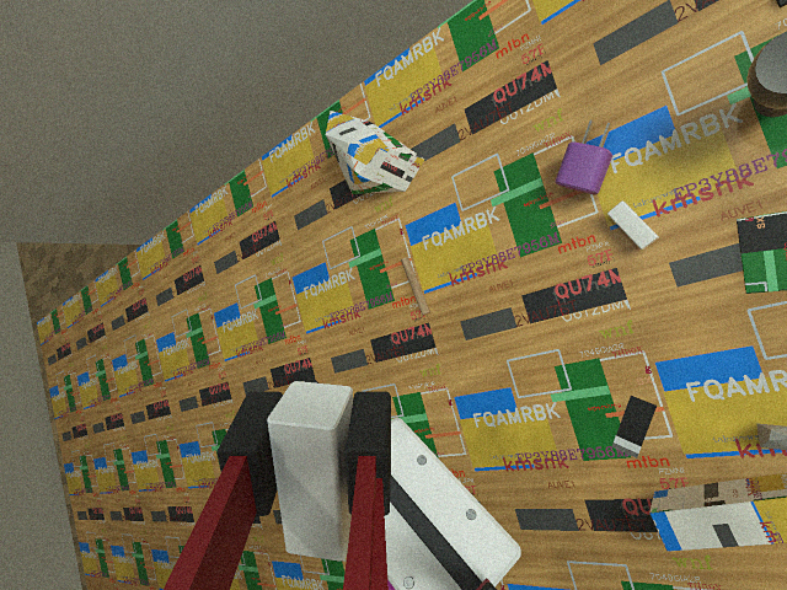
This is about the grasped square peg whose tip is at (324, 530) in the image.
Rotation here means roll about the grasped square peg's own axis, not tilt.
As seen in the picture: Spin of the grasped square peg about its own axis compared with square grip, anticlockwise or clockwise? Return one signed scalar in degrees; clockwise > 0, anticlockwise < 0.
+9

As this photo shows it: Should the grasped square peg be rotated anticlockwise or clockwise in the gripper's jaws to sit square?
Anticlockwise

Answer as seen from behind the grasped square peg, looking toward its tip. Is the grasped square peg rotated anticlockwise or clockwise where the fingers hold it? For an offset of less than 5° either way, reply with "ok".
Clockwise
